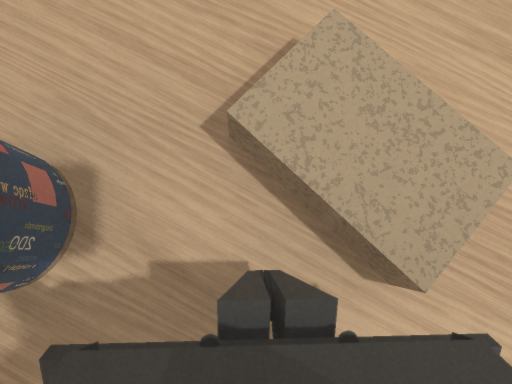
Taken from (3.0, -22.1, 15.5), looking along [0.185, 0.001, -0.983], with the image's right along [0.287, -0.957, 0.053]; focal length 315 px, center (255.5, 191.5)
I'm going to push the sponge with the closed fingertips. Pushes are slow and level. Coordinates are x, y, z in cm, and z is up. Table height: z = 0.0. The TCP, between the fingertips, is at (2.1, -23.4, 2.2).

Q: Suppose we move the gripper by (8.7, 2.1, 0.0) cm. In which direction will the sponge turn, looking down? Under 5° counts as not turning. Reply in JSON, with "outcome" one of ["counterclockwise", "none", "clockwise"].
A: {"outcome": "clockwise"}
